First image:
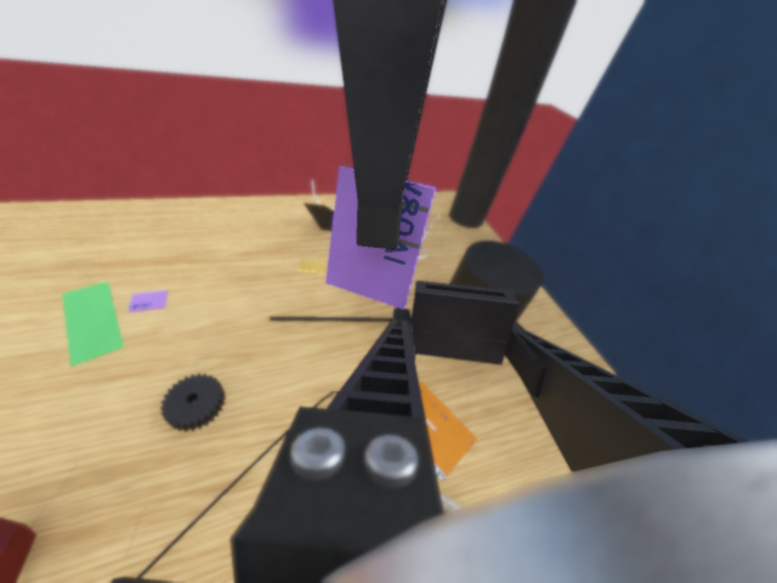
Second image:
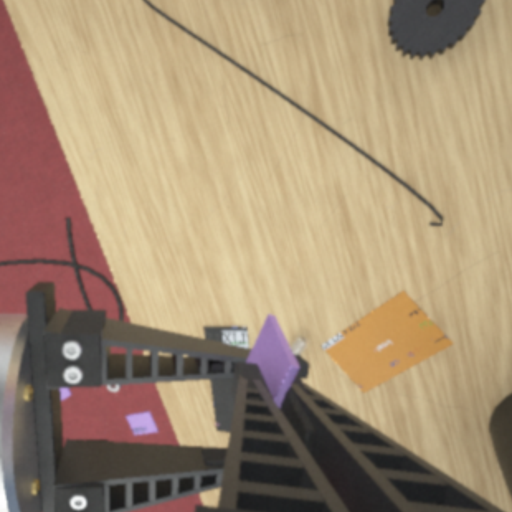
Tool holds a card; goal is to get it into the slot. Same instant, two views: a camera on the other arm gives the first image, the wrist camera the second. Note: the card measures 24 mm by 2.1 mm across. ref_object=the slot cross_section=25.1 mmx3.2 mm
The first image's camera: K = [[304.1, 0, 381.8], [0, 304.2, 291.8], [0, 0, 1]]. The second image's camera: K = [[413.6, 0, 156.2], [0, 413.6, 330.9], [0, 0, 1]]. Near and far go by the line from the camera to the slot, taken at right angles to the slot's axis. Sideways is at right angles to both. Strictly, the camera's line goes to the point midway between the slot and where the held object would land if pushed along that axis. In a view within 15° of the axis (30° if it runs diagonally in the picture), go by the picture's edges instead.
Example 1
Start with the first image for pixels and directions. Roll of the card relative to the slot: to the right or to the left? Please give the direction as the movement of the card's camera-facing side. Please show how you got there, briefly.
Across its leading end, its midline runs from x=327, y=282 to x=404, y=308
Matched to the slot, that would run from x=323, y=285 to x=406, y=304
So it's rolled about 12° to the left
=> Left
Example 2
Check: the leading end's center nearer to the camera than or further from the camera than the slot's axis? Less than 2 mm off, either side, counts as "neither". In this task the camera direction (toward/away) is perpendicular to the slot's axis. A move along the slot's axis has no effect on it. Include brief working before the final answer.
The first image: leading end at x=364, y=295, slot at x=464, y=290
The second image: leading end at x=255, y=349, slot at x=286, y=438
Let g be the gap along the axis, d the offset away from the first image's camera, and s the offset to the right in the first image
s ≈ -29.6 mm
In the first image it looks -6.3 mm out along the axis: 0.93 g + 0.37 d + 0.06 s = -6.3
In the second image it looks 2.1 mm across the axis (right is positive): 0.84 d - 0.54 s = 2.1
Solving: g = 1.7 mm, d = -16.5 mm
=> Nearer
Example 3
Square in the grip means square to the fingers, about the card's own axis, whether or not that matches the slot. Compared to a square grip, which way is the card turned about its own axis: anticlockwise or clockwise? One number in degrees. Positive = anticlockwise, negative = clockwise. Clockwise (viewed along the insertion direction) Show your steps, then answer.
Across its leading end, its midline runs from x=327, y=282 to x=404, y=308
Square in the fingers, that would run from x=323, y=285 to x=406, y=304
So it's rolled about 12° clockwise
=> -12
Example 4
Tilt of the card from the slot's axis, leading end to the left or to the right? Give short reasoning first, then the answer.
Leading end at x=364, y=295
10 mm back along its center line: x=370, y=262
If it were straight, that would be at x=366, y=261
The difference has a component of 4.5 px to the right
At about 3.67 px/mm, that's 4.5 / 3.67 = 1.2 mm
Its back end leans asin(1.2 / 10) = 7° that way, so its leading end points to the left
=> Left
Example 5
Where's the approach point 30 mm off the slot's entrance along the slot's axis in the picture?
x=483, y=193
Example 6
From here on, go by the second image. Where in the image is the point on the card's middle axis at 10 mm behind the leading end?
x=260, y=364
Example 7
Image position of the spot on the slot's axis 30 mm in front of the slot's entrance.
x=313, y=500
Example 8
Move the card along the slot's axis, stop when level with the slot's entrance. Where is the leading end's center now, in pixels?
x=254, y=347
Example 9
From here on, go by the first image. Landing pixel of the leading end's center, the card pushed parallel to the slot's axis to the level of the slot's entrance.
x=364, y=300
